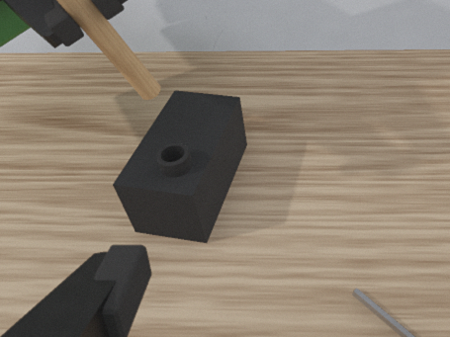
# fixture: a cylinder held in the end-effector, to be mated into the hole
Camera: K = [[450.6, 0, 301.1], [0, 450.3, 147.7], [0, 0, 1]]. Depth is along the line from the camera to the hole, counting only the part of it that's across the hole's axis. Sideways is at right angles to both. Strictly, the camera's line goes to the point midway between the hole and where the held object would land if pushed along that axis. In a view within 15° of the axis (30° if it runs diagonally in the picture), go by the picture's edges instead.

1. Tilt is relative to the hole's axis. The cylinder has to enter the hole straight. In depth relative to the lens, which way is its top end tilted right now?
Toward the lens
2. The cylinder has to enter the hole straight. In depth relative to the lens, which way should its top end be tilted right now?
Away from the lens
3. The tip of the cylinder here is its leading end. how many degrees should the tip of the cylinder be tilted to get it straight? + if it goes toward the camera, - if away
+2°
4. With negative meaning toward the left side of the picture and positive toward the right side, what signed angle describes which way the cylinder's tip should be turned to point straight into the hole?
-18°
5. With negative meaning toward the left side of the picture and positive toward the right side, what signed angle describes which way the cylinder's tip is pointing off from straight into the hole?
+18°
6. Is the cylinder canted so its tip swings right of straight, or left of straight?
Right
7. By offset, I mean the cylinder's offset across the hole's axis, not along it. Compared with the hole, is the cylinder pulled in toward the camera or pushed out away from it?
Pushed out
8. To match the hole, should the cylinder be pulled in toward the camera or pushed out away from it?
Pulled in
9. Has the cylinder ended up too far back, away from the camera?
Yes
